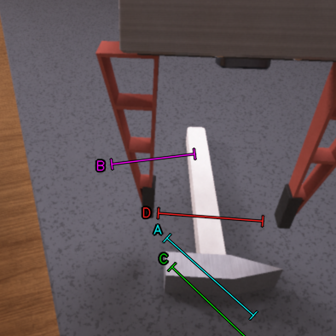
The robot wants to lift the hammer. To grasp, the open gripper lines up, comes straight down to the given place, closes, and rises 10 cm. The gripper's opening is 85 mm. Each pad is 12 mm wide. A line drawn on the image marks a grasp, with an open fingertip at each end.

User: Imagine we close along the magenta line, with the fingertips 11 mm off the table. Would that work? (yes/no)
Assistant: no
